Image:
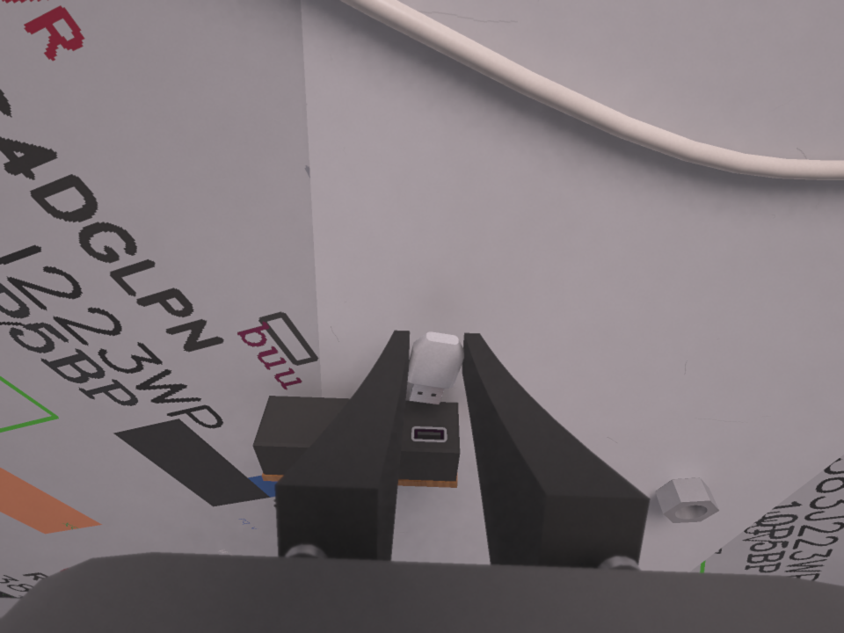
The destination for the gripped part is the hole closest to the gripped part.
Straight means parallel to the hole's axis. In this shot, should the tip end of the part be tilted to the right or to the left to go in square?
It should be tilted to the right.
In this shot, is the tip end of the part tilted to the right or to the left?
It's tilted to the left.
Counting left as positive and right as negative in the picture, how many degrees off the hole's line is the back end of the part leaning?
-9.0°
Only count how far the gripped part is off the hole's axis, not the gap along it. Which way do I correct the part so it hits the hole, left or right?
right
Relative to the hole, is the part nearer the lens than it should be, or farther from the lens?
Farther
